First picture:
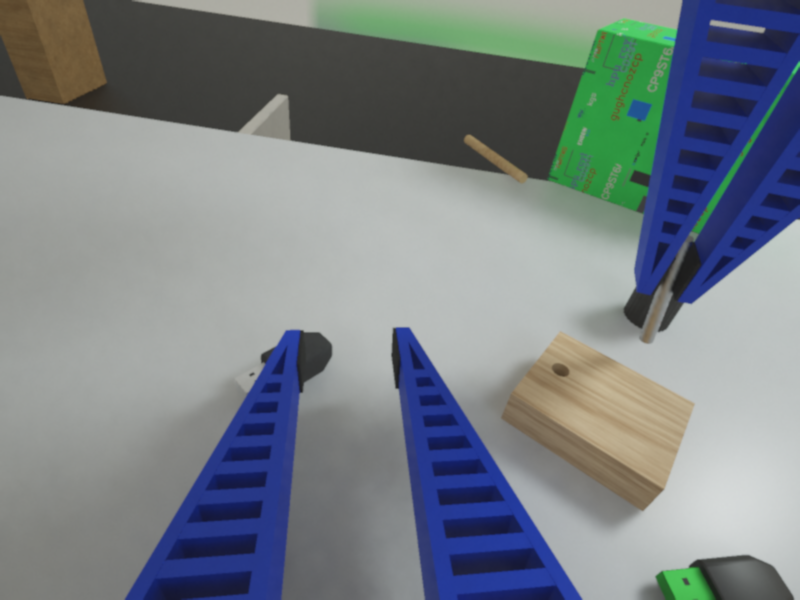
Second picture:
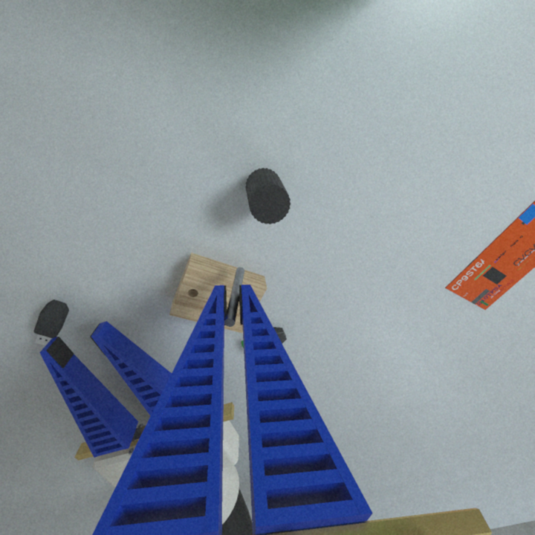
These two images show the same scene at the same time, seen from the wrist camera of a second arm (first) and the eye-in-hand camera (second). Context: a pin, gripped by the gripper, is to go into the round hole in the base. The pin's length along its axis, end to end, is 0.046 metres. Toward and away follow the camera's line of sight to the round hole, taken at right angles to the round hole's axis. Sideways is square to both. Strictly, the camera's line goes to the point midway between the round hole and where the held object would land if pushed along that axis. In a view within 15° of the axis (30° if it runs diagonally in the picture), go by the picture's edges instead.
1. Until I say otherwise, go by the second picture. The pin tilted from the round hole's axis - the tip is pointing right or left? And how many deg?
Right, 9°
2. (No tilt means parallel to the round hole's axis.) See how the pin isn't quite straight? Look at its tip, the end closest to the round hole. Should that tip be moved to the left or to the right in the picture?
Left
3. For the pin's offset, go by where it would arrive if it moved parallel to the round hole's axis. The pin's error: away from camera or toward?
Toward the camera.
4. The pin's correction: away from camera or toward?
Away from the camera.
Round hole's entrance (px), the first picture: (560, 369)
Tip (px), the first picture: (646, 339)
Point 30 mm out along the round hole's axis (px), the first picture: (590, 310)
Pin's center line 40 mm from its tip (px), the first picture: (679, 252)
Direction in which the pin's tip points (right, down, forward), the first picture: [0.05, 0.78, 0.63]
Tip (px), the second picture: (240, 270)
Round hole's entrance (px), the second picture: (192, 293)
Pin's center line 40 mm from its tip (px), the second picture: (231, 314)
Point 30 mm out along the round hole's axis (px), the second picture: (188, 325)
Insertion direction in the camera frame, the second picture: [-0.12, -0.54, 0.83]
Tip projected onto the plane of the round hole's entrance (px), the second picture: (239, 264)
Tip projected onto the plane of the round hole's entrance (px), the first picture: (638, 352)
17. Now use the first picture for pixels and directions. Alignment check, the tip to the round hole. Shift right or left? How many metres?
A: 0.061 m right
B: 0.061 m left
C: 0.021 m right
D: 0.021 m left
D
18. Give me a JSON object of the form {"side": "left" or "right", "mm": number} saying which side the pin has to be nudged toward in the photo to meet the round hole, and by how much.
{"side": "left", "mm": 21}
